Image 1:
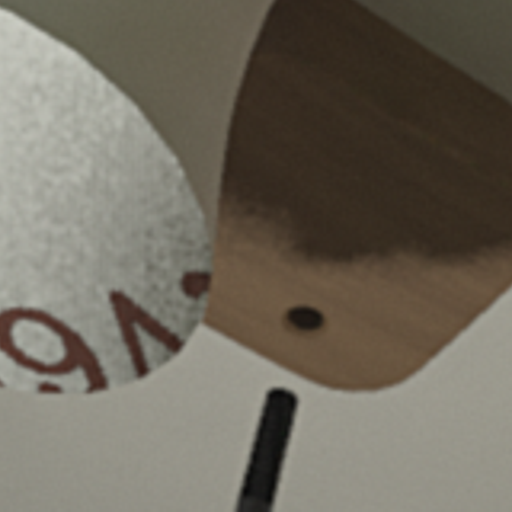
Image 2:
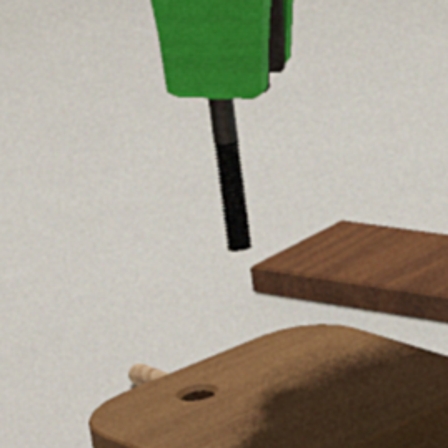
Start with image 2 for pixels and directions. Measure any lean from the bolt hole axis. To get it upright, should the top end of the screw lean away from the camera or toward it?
toward
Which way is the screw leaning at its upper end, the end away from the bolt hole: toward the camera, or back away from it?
Back away from it
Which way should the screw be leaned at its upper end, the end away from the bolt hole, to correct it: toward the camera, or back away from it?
Toward the camera
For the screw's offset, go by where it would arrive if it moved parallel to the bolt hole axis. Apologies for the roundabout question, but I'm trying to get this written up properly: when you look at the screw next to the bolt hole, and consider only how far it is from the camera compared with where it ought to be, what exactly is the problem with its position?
It's too close to the camera
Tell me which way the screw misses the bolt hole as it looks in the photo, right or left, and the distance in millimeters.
Right, 9 millimeters
